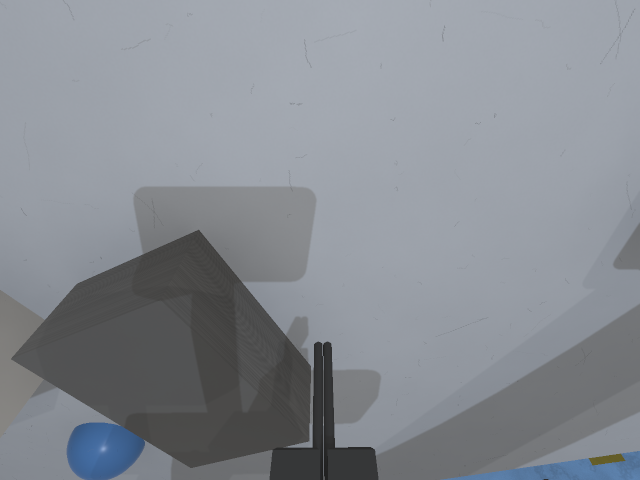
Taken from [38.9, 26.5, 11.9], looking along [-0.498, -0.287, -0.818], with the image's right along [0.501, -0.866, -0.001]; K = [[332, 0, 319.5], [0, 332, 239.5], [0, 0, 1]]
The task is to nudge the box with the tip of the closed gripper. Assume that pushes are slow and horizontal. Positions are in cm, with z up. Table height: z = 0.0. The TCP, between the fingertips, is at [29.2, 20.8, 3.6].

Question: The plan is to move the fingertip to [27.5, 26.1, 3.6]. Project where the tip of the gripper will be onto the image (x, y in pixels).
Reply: [178, 332]

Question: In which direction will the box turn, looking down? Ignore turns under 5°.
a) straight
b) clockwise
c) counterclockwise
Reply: c

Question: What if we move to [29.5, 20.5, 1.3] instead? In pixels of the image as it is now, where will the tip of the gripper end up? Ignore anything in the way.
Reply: [331, 307]

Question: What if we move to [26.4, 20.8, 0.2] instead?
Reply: [295, 326]

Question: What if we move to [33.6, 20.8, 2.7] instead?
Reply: [386, 264]

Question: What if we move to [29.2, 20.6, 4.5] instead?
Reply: [327, 373]

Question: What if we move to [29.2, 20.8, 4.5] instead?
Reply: [321, 372]

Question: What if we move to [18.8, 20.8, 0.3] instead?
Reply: [239, 397]

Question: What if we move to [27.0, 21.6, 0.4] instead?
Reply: [285, 316]
